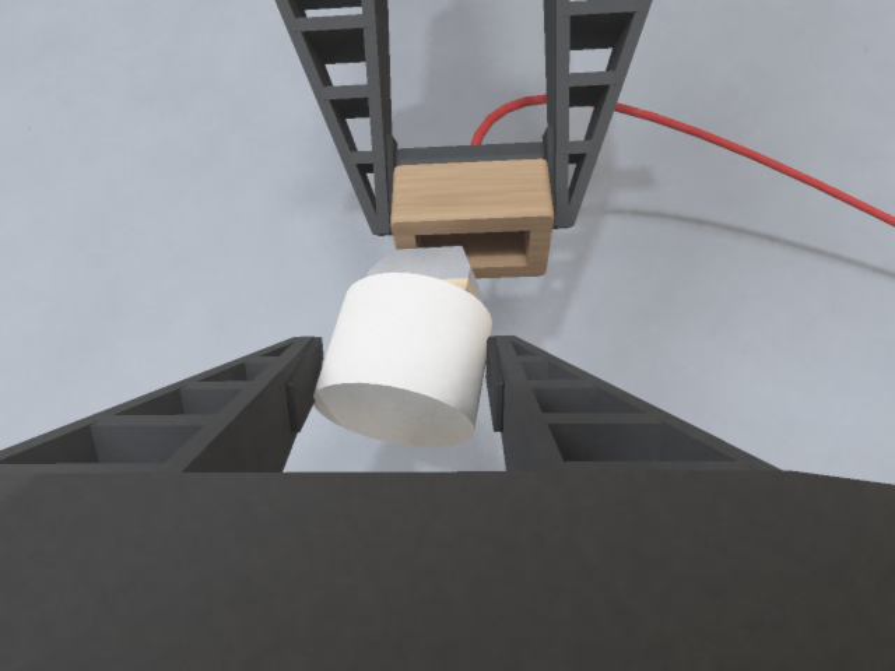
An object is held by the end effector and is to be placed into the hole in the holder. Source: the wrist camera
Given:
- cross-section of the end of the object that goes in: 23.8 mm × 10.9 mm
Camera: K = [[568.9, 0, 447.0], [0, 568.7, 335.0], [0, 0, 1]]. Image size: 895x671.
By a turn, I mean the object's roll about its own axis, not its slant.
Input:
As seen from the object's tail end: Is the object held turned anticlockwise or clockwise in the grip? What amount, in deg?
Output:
17.1 degrees anticlockwise
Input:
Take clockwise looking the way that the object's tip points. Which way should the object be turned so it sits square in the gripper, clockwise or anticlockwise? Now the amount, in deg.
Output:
17.1 degrees clockwise
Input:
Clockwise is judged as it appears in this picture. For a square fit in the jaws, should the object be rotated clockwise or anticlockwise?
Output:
Clockwise
